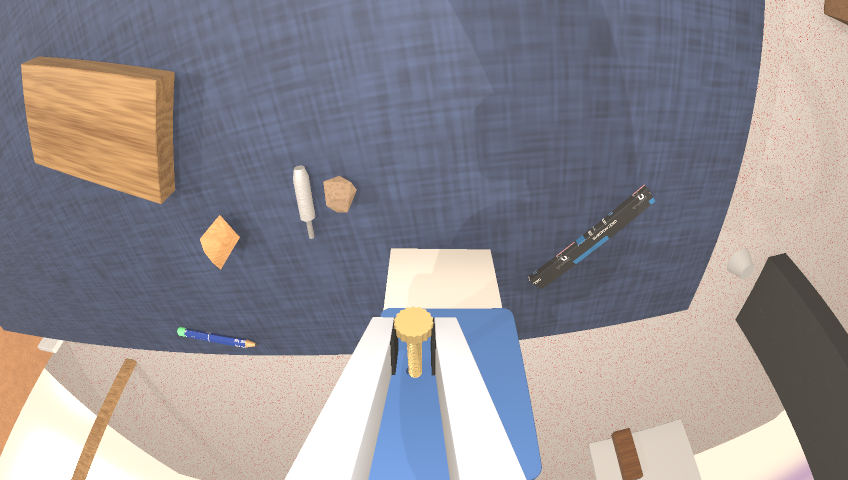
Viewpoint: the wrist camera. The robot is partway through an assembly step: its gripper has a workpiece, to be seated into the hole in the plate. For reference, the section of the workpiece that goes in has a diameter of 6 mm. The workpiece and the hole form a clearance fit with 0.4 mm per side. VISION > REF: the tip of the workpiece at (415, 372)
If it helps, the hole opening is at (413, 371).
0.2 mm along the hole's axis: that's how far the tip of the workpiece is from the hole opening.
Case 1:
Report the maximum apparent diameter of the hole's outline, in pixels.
15
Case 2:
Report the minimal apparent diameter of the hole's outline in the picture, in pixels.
13
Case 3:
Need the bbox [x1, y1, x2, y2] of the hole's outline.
[406, 364, 421, 377]
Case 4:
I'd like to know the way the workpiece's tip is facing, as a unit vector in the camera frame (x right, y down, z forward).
[0.00, 0.79, 0.62]
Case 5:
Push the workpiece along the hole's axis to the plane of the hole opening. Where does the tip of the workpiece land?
(415, 372)
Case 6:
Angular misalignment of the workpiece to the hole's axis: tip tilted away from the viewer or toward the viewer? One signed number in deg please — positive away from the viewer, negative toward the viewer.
1
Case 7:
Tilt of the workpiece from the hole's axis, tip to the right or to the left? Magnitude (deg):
0°
